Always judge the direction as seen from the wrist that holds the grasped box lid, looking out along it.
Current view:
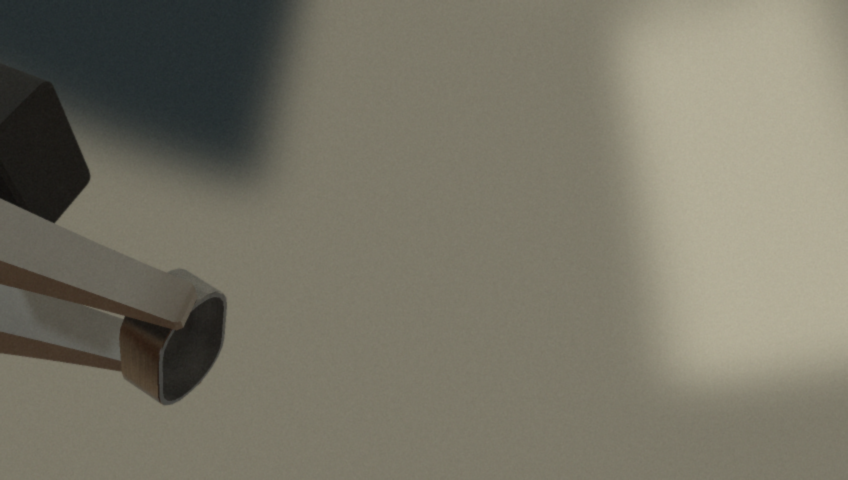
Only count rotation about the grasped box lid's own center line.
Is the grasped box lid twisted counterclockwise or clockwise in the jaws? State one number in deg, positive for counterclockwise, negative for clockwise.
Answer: 17
